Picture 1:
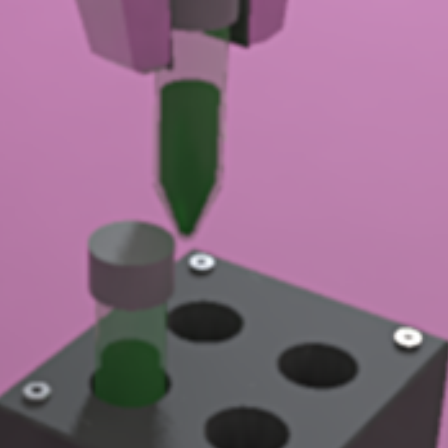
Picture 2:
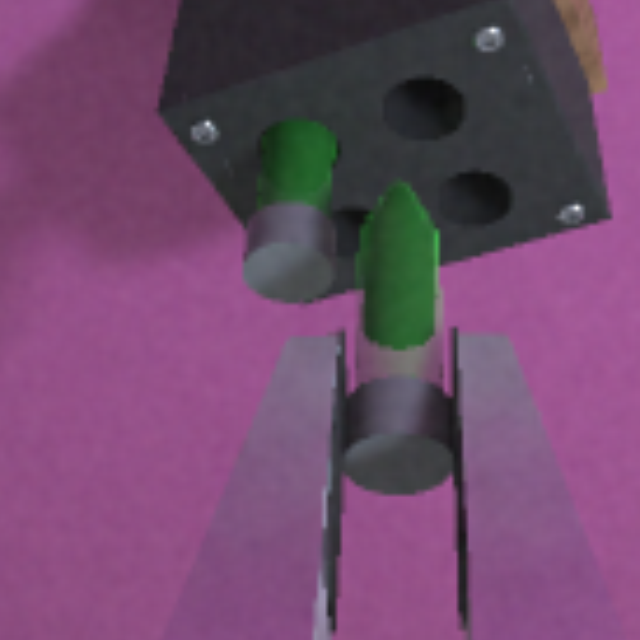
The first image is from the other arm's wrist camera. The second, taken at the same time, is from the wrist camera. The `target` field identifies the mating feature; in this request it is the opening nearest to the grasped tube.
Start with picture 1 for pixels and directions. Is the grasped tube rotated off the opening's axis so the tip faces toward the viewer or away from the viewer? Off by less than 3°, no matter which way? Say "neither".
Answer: neither

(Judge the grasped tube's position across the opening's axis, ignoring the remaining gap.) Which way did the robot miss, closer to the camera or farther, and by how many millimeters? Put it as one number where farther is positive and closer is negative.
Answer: -2 mm
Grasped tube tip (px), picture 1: [186, 237]
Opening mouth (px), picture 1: [204, 322]
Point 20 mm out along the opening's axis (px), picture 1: [208, 217]
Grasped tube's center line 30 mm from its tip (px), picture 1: [191, 64]
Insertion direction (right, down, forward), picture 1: [0.01, 0.84, 0.55]
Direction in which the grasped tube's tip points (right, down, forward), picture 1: [0.01, 0.84, 0.54]
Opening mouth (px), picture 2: [424, 110]
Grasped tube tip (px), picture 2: [398, 187]
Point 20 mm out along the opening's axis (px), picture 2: [426, 203]
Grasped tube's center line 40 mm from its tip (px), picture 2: [398, 421]
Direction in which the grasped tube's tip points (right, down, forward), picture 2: [-0.01, -0.69, 0.72]
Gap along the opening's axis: 17 mm
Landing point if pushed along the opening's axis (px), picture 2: [398, 107]
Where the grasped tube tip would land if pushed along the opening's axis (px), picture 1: [183, 327]
